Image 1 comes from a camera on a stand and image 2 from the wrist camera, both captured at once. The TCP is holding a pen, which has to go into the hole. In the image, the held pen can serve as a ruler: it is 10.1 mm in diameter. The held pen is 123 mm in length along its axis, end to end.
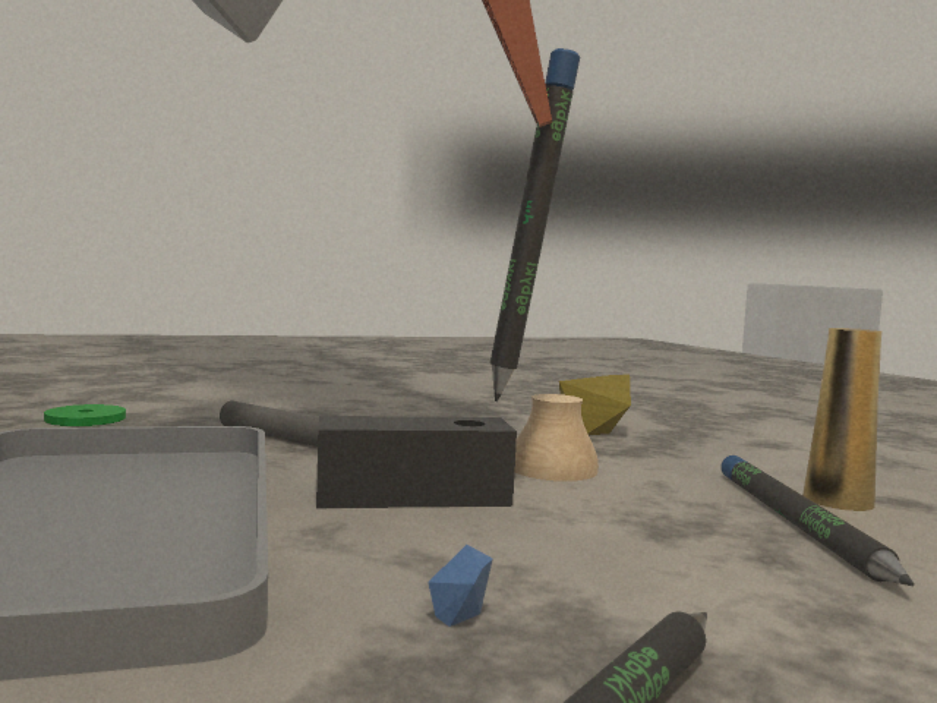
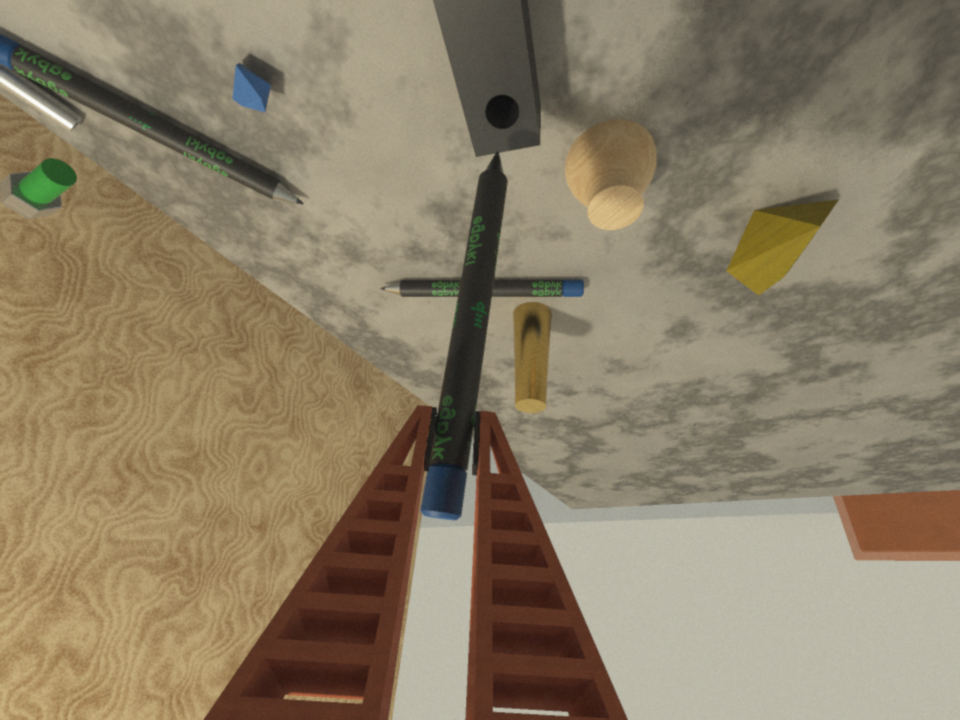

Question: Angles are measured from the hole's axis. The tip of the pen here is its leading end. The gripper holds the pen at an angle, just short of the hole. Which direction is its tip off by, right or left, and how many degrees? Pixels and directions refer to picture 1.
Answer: Left, 8 degrees
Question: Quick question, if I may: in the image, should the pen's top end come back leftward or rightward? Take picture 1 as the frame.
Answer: It should come back 8° leftward.
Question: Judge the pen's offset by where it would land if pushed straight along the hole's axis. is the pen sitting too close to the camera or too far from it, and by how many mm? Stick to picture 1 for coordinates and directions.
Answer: too close to the camera, 1.1 mm
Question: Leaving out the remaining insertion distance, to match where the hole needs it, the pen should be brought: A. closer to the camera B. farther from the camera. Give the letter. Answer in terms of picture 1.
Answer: B
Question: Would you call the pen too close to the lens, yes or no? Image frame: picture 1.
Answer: Yes
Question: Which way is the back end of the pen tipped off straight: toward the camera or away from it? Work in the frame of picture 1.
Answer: The back end is tipped toward the camera.
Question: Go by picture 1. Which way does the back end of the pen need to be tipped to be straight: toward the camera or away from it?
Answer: The back end needs to be tipped away from the camera.
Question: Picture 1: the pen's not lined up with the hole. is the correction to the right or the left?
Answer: to the left
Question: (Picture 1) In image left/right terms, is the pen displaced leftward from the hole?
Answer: No
